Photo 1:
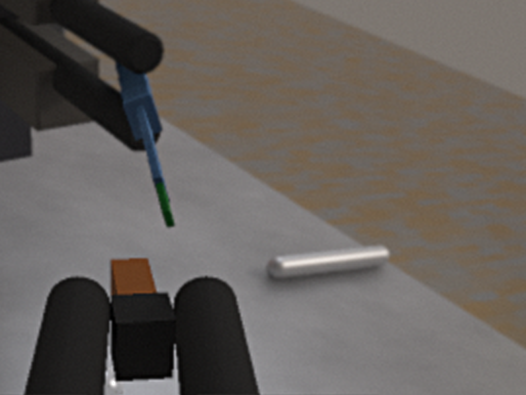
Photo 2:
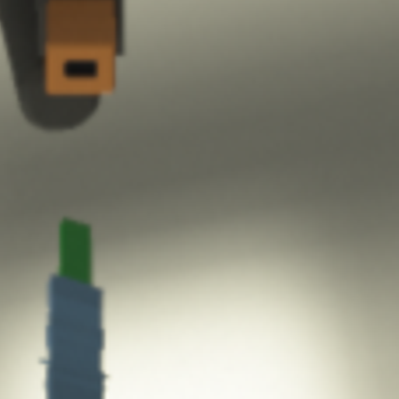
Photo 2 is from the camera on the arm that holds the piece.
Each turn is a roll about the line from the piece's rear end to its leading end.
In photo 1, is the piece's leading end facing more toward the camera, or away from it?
Toward
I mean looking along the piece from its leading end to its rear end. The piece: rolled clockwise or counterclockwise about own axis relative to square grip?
Counterclockwise
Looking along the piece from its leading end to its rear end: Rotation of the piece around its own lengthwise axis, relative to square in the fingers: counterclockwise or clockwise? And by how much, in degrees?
20° counterclockwise
